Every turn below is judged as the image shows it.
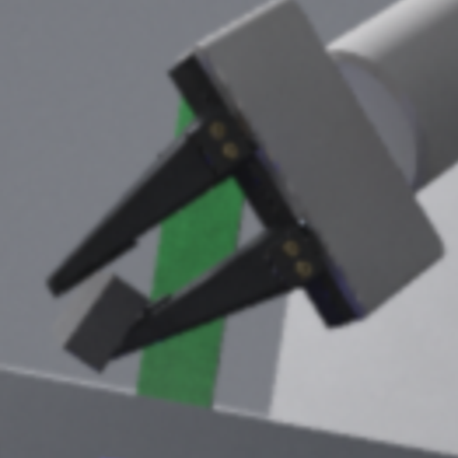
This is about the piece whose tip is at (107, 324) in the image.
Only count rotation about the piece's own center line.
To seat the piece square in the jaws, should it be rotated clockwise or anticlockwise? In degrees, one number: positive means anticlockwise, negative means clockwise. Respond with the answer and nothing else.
-22
